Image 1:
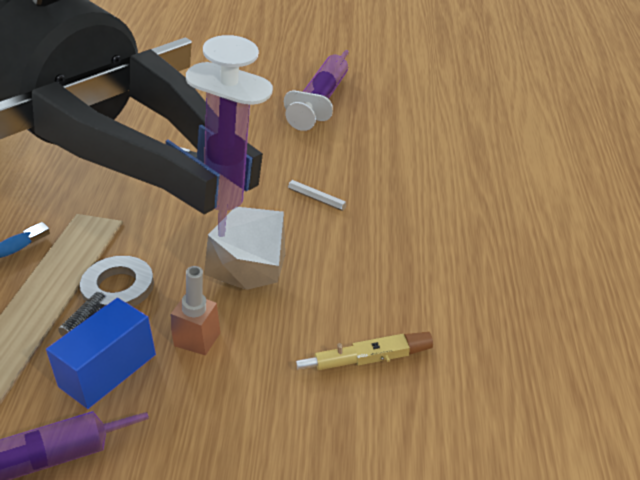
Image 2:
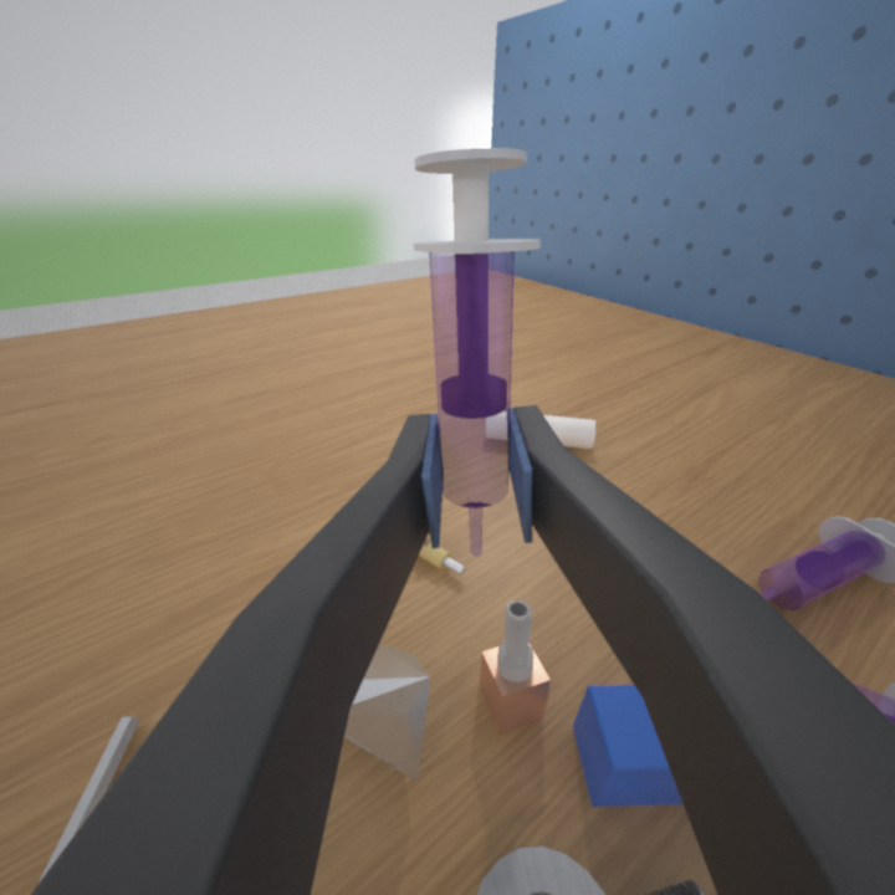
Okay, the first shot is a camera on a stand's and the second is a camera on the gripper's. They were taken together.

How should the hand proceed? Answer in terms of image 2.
Move the held syringe 14 mm right and 3 mm towards the camera. Then push it straight in.

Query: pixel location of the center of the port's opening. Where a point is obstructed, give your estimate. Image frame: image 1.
[194, 271]

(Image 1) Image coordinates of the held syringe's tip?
[221, 234]

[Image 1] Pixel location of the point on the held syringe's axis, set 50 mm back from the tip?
[225, 151]

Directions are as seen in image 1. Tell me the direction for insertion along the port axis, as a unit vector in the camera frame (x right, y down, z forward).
[-0.11, 0.73, 0.68]

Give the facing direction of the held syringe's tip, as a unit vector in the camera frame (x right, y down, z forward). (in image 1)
[-0.11, 0.74, 0.67]

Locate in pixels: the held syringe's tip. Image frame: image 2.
[476, 552]

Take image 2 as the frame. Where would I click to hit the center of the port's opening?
[518, 609]

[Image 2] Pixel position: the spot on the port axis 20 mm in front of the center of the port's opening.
[521, 560]

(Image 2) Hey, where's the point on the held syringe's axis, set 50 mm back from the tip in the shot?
[473, 399]

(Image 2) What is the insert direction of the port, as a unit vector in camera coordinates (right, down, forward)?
[0.03, 0.89, 0.45]

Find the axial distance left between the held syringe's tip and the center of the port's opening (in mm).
19 mm

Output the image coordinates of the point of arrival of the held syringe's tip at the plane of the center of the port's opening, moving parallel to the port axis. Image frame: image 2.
[476, 599]

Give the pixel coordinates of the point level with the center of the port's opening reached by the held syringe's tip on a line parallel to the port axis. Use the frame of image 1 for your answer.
[220, 263]
